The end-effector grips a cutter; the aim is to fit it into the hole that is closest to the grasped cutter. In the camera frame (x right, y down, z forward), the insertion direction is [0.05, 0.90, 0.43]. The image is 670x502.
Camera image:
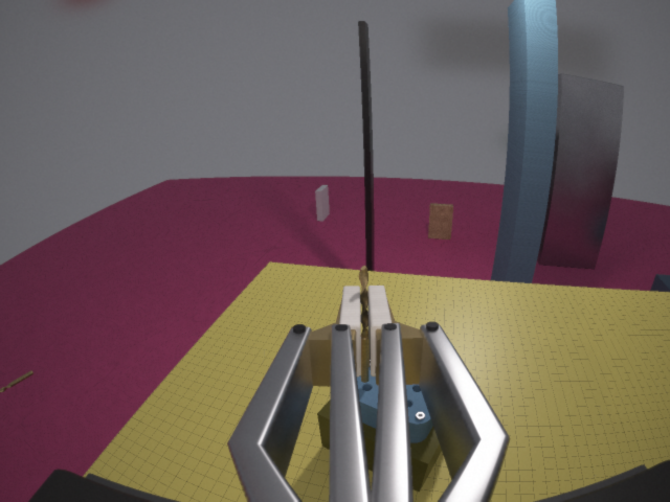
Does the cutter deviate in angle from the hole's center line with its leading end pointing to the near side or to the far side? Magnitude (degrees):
3° to the near side
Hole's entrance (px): [367, 387]
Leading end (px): [365, 380]
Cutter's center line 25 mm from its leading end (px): [364, 345]
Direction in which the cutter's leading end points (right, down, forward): [0.05, 0.92, 0.39]
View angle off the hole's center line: 42°
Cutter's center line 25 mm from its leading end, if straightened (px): [365, 346]
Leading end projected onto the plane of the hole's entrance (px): [365, 385]
